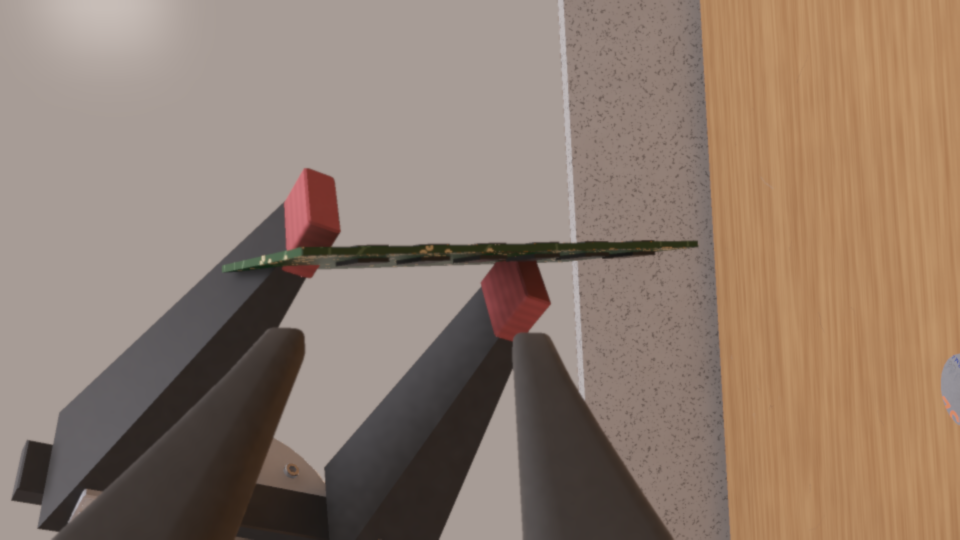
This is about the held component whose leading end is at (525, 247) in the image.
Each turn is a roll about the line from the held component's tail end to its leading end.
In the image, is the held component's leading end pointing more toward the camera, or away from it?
toward
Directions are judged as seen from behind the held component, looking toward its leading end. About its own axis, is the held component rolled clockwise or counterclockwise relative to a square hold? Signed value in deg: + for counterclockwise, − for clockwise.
-18
